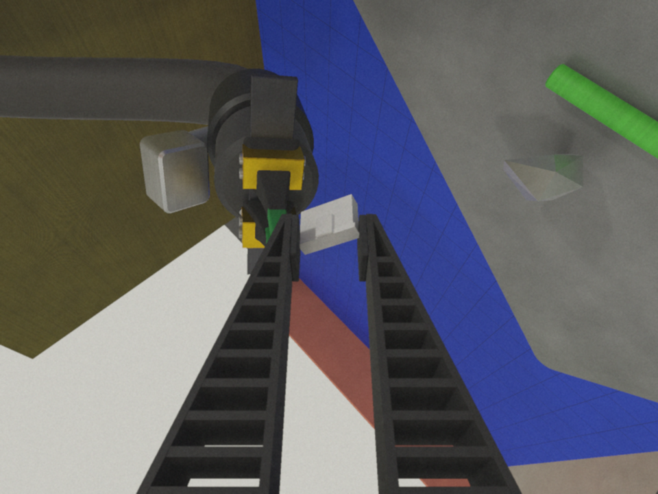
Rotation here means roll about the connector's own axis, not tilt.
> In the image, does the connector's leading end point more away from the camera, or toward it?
Away
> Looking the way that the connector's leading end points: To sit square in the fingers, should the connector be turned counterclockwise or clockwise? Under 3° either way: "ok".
Clockwise
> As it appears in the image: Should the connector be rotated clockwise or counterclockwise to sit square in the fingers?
Clockwise
